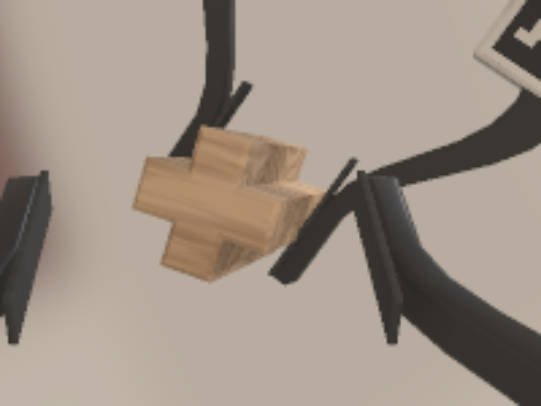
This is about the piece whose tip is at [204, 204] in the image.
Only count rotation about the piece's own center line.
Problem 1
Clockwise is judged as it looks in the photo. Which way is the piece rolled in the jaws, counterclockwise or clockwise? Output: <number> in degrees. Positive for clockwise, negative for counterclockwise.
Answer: -18.2
